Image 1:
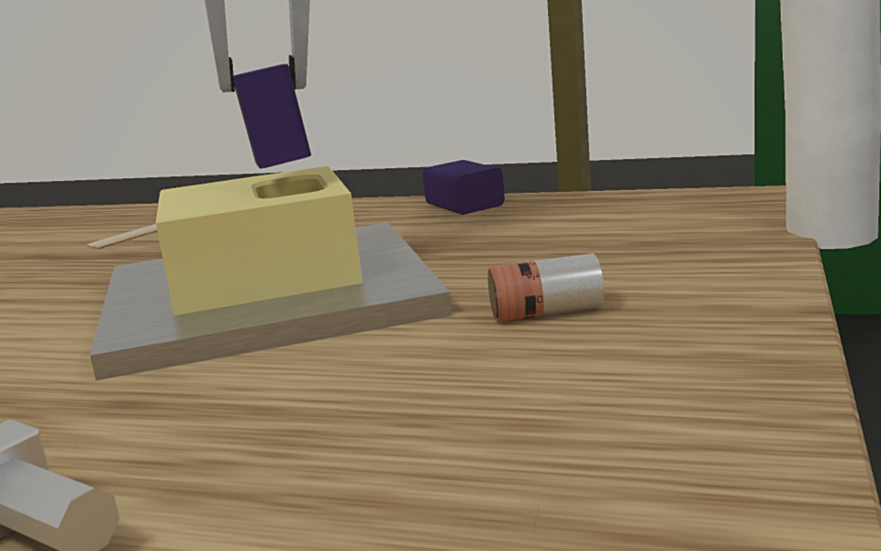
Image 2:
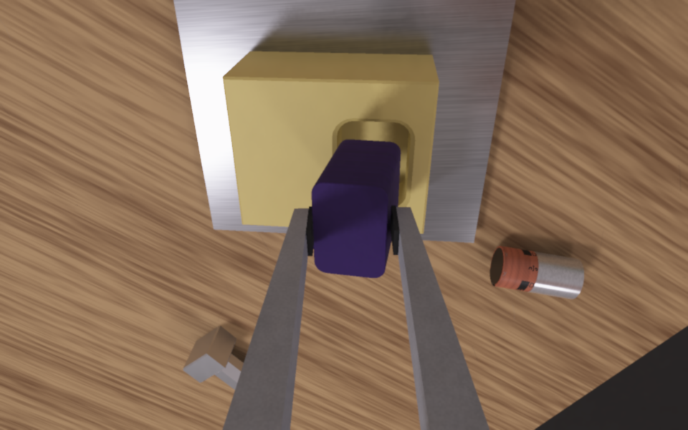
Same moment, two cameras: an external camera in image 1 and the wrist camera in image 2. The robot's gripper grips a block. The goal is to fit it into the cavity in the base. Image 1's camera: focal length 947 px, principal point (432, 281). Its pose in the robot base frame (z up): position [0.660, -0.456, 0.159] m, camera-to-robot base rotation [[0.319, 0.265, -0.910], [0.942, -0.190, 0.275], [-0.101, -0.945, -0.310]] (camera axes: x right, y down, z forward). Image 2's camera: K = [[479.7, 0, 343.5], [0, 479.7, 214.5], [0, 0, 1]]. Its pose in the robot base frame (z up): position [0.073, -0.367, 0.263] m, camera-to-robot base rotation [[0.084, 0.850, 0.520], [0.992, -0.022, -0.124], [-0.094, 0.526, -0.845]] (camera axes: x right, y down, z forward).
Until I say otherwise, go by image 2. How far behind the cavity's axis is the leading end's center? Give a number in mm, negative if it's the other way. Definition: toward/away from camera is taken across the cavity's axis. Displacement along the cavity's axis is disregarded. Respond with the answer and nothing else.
-0.5

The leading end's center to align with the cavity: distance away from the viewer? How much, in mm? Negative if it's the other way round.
+0.5

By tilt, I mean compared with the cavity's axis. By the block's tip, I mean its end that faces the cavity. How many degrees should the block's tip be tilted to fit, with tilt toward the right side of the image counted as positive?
-6°

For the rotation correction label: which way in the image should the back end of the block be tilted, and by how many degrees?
Right, 6°

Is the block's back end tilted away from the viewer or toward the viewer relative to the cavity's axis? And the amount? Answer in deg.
3° toward

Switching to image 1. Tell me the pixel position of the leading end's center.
(282, 159)

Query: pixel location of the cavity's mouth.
(289, 185)

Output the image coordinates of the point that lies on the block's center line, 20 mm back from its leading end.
(272, 121)

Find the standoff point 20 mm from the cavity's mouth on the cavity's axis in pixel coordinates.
(283, 147)

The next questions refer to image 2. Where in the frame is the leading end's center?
(368, 181)

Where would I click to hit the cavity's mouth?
(372, 168)

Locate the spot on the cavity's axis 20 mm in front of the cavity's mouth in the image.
(370, 188)

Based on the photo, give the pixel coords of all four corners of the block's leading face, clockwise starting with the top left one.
(338, 138), (401, 142), (397, 221), (339, 216)

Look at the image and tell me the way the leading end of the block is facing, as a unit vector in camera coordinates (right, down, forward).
[0.20, -0.46, 0.87]

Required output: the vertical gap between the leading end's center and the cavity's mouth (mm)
14.0

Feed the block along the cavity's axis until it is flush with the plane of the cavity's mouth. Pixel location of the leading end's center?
(370, 167)

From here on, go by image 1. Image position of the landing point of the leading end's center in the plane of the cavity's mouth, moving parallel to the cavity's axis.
(286, 185)

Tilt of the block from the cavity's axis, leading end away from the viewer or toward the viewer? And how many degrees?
3° toward
